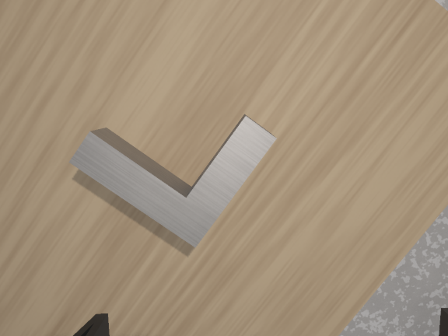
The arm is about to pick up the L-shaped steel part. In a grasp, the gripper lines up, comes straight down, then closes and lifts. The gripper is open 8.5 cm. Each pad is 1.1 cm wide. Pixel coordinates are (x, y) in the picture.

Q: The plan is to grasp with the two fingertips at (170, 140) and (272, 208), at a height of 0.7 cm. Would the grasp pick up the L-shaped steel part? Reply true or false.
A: true
